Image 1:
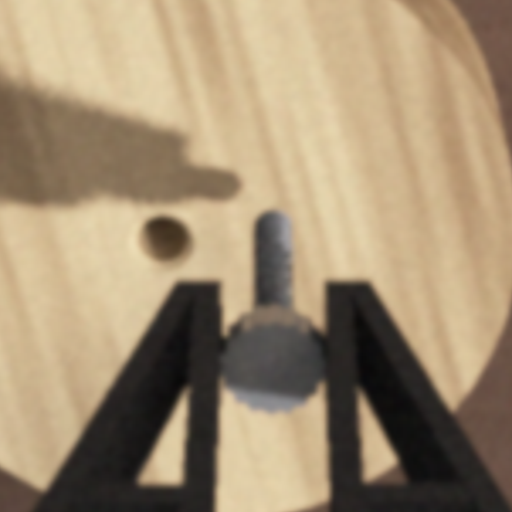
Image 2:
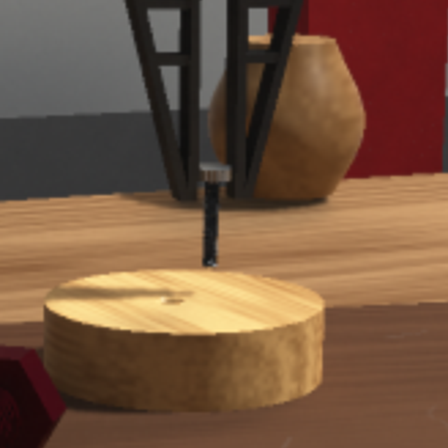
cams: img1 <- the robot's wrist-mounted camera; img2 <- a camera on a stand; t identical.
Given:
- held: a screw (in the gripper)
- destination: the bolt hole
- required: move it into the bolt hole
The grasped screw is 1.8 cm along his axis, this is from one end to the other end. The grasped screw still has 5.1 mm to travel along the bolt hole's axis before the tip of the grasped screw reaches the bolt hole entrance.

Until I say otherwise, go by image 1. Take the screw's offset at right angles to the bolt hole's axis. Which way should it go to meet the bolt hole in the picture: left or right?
Left
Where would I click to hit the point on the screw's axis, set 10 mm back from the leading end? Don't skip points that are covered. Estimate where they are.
(272, 299)
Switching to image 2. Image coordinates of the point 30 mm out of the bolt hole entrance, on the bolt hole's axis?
(173, 134)
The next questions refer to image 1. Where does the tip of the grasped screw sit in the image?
(272, 225)
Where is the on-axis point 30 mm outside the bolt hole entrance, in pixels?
(137, 476)
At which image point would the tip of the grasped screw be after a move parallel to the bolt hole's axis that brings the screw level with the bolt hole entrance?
(272, 193)
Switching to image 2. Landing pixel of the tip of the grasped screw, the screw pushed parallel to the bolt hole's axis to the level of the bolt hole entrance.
(209, 293)
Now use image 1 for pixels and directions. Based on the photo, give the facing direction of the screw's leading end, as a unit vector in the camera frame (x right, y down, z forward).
[0.00, -0.29, 0.96]
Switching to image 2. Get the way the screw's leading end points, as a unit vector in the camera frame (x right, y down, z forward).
[-0.02, 0.95, 0.30]
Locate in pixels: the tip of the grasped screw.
(209, 266)
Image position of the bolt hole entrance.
(170, 300)
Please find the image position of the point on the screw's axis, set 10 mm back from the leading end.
(211, 212)
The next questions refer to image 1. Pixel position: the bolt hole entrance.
(161, 242)
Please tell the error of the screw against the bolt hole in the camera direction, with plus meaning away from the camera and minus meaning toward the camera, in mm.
-5 mm
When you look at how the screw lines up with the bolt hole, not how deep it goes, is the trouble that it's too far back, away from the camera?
No
